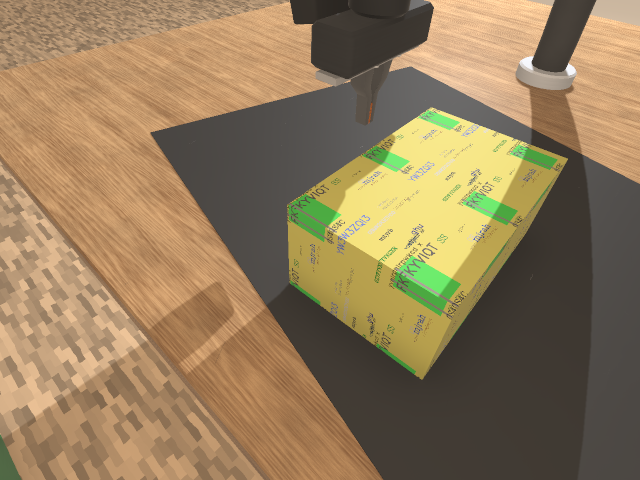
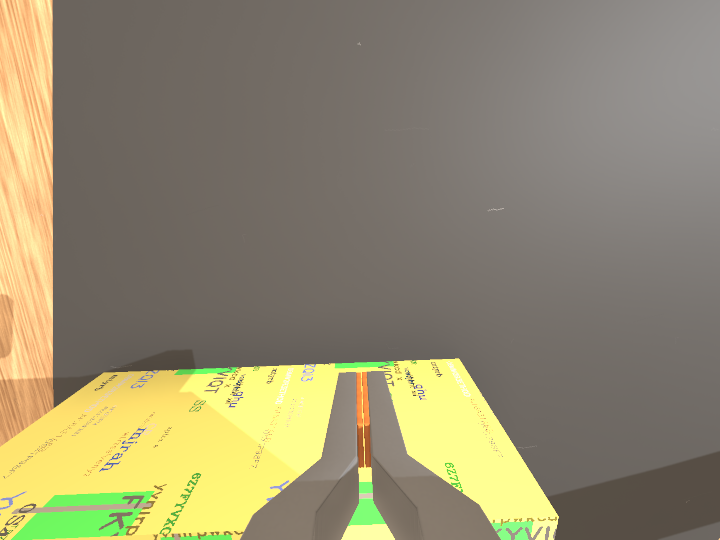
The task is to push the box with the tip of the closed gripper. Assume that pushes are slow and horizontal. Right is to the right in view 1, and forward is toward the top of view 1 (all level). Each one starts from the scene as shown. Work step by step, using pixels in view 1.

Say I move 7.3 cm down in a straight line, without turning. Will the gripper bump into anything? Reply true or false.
Path of the gripper's tip: [364, 121] to [356, 182]
Height above the table: 7.9 cm to 0.6 cm
Nothing is in the way.
Answer: false

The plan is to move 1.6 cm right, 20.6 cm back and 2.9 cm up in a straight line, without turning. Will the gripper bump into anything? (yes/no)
Path of the gripper's tip: [364, 121] to [429, 260]
Height above the table: 7.9 cm to 10.8 cm
After 4.9 cm, a finger hits the box at [379, 143].
Answer: yes

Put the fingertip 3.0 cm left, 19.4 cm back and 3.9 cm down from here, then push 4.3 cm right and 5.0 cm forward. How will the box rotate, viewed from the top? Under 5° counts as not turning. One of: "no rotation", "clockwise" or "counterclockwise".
Center of mass: [427, 221]
Path: [336, 311] to [389, 259]
Looking along the push, its line passes 0.1 cm left of the center of mass.
That leaves almost no lever to turn it.
Answer: no rotation
